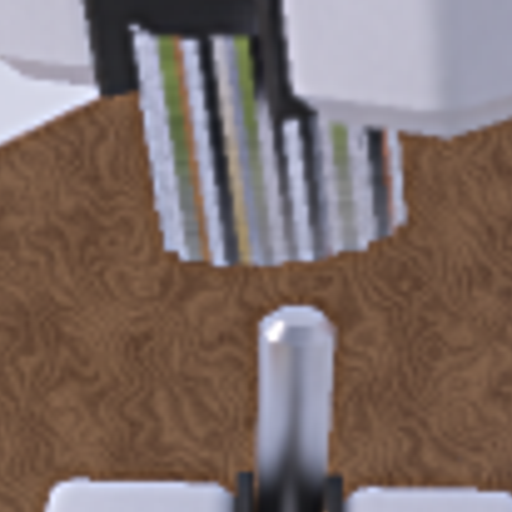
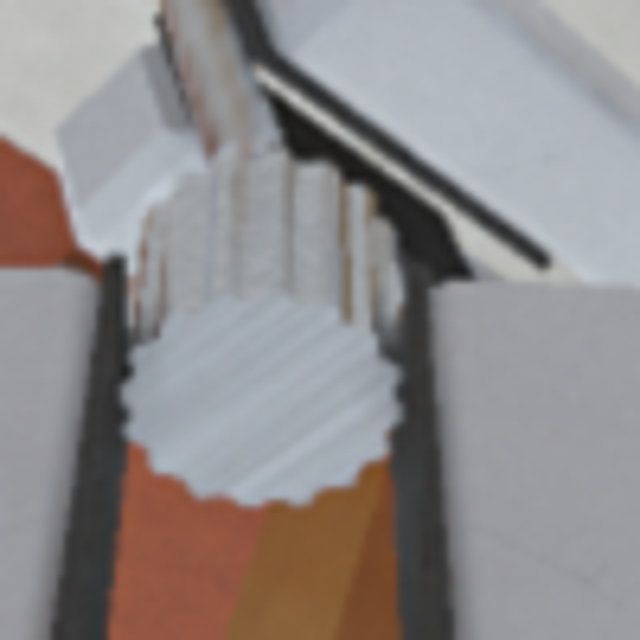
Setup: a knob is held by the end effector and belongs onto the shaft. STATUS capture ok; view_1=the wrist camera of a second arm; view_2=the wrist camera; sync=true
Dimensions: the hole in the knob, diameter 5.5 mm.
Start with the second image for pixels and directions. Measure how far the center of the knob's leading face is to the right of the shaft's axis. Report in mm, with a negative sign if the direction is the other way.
-1

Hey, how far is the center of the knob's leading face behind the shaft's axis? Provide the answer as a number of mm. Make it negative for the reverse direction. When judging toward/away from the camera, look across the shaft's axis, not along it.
1

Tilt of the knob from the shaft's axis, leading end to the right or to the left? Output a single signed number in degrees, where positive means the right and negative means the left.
11

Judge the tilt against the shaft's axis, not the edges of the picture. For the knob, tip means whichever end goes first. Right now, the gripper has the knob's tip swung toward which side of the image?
Right
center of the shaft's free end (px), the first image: (298, 316)
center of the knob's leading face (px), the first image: (284, 227)
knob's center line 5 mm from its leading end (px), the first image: (275, 152)
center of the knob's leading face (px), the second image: (266, 258)
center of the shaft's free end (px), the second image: (251, 178)
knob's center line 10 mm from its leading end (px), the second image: (263, 362)
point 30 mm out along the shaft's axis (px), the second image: (349, 492)
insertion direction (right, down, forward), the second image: [-0.25, -0.55, 0.80]
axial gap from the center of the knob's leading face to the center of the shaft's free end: 7 mm
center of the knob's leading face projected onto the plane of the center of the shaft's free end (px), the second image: (248, 197)
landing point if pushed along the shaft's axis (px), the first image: (280, 320)

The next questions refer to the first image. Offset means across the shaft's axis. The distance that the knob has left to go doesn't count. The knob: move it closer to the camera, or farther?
Farther

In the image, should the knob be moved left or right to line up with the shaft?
Right
